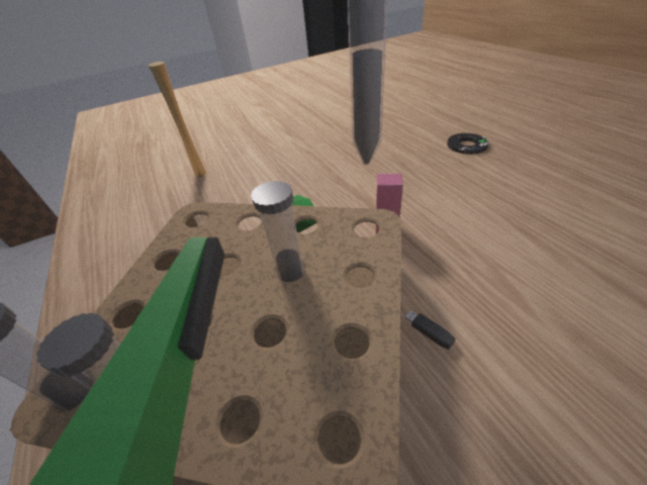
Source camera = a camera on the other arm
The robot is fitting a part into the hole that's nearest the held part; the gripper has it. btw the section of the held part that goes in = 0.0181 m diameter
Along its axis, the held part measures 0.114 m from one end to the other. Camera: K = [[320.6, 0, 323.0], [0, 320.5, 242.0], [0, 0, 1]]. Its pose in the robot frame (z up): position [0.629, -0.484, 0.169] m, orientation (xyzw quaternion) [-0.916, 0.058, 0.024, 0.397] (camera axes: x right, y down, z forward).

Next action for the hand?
It's lined up and straight, so push it straight in.

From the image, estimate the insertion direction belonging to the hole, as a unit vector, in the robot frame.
[0.00, 0.00, -1.00]

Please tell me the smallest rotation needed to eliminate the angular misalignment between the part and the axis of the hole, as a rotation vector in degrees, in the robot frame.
[0, 0, 0]

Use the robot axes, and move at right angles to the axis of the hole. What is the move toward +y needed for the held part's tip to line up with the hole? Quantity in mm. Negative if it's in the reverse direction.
0

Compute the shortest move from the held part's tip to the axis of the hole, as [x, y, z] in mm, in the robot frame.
[0.1, 0.2, 0.0]
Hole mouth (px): (366, 227)
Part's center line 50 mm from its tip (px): (367, 80)
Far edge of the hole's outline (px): (366, 219)
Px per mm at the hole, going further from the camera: 0.9
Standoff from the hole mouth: 54 mm
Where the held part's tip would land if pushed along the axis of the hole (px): (366, 227)
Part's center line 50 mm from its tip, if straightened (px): (366, 80)
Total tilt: 0°
